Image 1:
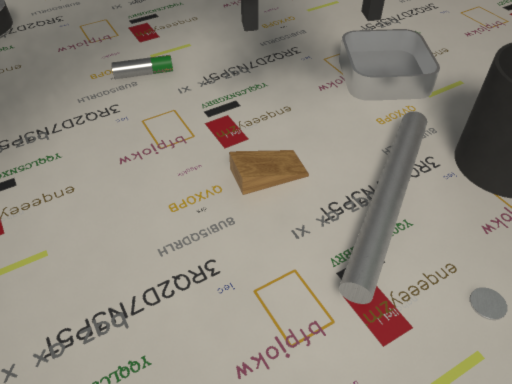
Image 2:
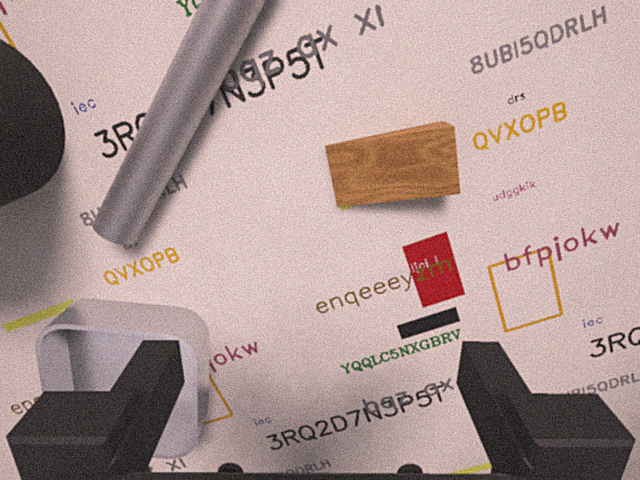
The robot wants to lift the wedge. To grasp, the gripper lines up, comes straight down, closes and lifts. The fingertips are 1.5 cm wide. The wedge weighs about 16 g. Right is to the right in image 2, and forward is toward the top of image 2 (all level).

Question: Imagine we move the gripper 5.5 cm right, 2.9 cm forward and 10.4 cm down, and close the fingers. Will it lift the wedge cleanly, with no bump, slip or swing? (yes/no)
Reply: no
